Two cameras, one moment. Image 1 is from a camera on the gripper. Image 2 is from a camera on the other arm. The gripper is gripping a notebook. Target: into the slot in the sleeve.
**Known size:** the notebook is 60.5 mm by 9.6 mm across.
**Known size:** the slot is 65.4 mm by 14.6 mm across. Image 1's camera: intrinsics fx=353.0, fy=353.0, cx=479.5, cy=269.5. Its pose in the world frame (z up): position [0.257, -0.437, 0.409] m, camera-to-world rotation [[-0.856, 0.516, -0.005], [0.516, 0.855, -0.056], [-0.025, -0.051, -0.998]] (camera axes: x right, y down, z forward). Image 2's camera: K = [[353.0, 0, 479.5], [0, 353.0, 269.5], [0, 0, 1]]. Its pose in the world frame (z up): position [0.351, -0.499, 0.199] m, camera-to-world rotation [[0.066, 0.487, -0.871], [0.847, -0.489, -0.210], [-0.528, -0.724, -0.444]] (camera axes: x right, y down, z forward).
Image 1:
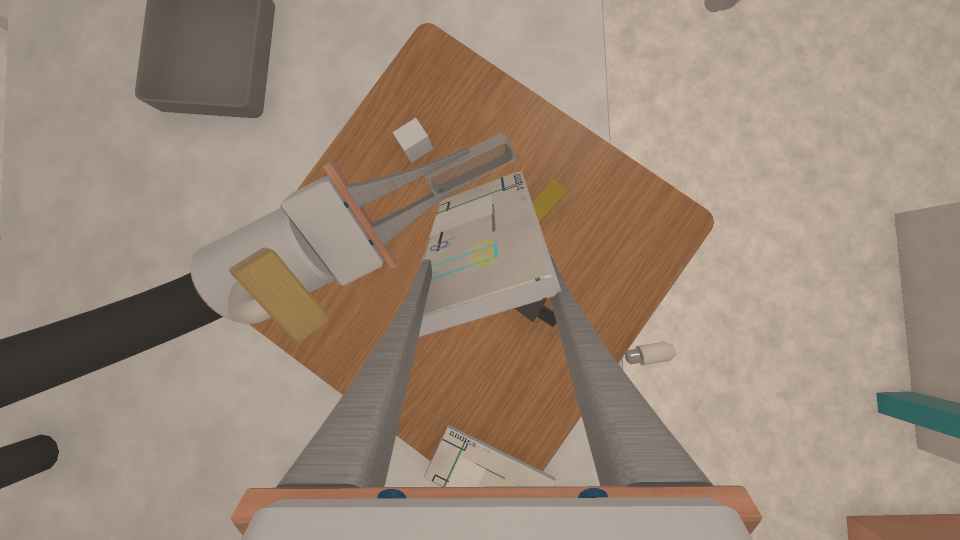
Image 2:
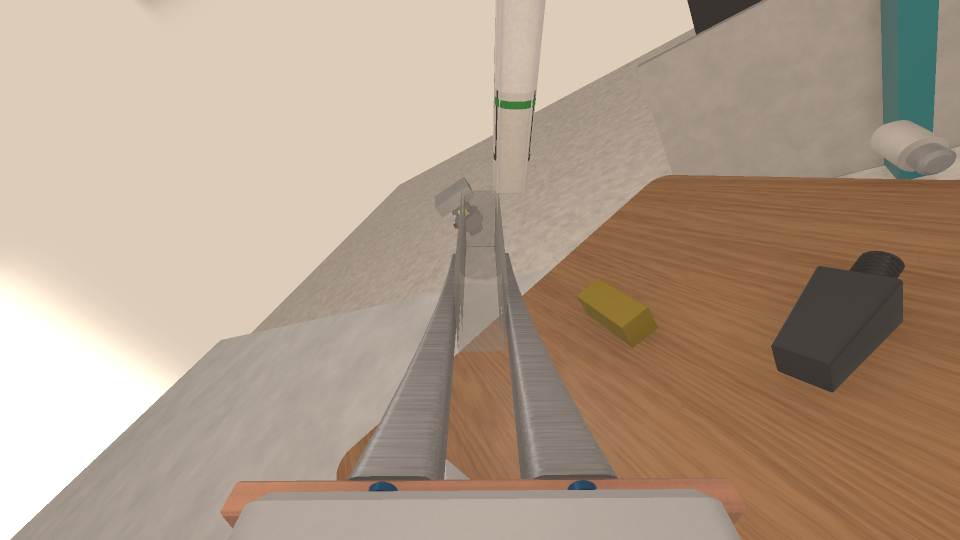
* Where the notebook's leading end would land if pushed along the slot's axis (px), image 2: (504, 227)
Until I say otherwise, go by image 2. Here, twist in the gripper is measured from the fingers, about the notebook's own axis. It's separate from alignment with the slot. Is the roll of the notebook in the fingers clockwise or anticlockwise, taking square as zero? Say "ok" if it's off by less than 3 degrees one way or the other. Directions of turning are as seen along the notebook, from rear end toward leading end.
Anticlockwise
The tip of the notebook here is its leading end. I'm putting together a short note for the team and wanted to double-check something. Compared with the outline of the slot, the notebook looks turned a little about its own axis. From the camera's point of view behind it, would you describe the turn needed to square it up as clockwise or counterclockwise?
Counterclockwise
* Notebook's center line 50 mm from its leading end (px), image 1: (480, 221)
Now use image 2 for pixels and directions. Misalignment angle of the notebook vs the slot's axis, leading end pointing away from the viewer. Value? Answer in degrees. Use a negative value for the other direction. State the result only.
+8
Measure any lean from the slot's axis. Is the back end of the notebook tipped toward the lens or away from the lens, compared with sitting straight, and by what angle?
Toward the lens, 8°
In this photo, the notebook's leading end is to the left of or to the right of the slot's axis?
Right
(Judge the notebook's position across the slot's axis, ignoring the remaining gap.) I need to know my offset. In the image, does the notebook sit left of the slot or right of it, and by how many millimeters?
Right of it, 9 mm
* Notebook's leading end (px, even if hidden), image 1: (481, 192)
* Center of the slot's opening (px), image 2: (480, 226)
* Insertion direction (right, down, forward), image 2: [0.01, 0.79, 0.61]
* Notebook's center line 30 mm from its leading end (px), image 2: (512, 39)
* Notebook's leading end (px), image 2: (507, 144)
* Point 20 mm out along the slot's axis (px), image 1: (474, 175)
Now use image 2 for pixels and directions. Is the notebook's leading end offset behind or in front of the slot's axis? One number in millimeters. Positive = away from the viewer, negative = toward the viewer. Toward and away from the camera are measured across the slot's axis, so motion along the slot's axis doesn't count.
0
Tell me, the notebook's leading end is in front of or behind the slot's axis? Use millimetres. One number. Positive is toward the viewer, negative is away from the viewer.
0
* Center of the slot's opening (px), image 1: (471, 169)
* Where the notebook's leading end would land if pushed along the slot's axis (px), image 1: (475, 181)
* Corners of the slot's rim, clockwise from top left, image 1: (427, 179), (507, 140), (514, 159), (436, 196)
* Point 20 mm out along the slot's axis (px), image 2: (479, 178)
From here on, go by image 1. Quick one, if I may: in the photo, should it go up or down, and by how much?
Up, 9 mm
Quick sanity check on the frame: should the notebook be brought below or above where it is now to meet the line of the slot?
Above
